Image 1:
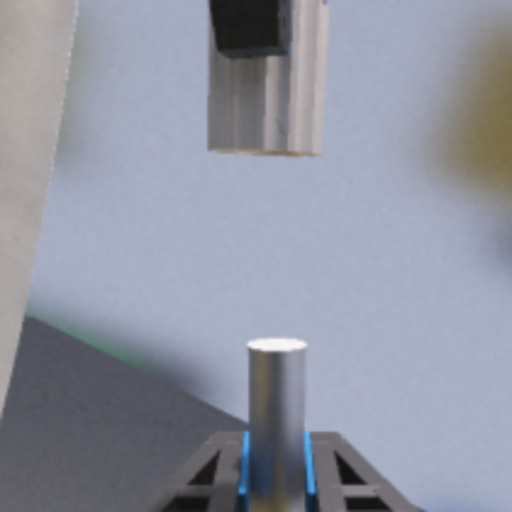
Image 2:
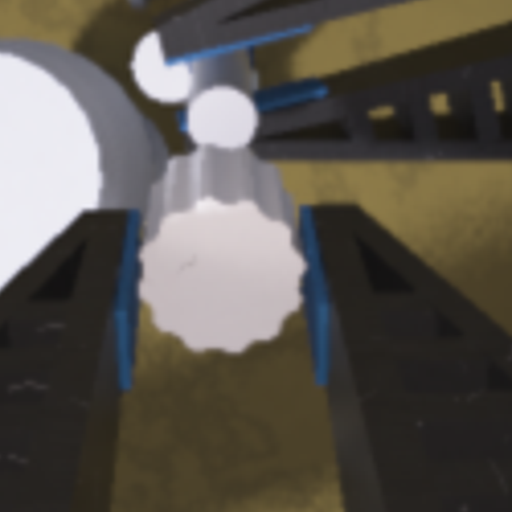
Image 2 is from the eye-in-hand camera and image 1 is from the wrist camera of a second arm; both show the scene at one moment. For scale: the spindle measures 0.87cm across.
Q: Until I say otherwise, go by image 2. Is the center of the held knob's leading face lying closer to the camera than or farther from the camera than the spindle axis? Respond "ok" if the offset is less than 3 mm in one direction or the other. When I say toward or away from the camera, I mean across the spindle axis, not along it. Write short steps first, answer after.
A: Image 2: leading end at (220, 212), spindle at (221, 120)
Image 1: leading end at (264, 153), spindle at (277, 344)
Let g be the gap along the axis, d the offset away from image 2's camera, and s the offset to the right in image 2
s ≈ -0.4 mm
In image 2 it looks 9.9 mm out along the axis: 0.3 g + 0.95 d = 9.9
In image 1 it looks 26.4 mm out along the axis: 0.98 g + 0.04 d - 0.18 s = 26.4
Solving: g = 26.8 mm, d = 2.0 mm
So: ok
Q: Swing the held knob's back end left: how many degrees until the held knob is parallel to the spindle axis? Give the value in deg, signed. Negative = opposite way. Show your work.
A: Leading end at (220, 212)
10 mm back along its center line: (220, 246)
If it were straight, that would be at (221, 250)
The difference has a component of 0.2 px left
At about 9.96 px/mm, that's 0.2 / 9.96 = 0.0 mm
Its back end leans asin(0.0 / 10) = 0° that way
So: 0
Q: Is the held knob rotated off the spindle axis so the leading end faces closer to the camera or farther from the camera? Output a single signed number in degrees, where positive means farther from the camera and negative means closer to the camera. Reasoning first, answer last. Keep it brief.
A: If it were straight, the held knob would be seen about 22° from end-on
It's seen about 20° from end-on
Its back end leans 22 - 20 = 2° closer to the camera, so its leading end points farther from the camera
So: 2
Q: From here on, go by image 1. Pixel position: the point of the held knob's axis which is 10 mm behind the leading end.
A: (267, 73)
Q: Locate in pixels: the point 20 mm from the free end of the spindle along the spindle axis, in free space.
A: (277, 203)
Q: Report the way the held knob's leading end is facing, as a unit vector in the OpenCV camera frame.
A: [-0.04, 0.95, 0.32]
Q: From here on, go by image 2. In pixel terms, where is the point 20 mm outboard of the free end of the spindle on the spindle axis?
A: (223, 174)
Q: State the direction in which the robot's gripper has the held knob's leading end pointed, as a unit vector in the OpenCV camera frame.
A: [-0.01, -0.33, 0.94]
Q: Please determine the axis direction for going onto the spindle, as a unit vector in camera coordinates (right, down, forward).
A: [-0.01, -0.37, 0.93]
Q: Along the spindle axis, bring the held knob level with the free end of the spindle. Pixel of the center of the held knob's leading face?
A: (218, 134)
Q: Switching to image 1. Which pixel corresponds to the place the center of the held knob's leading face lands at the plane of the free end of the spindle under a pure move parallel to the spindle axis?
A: (265, 343)
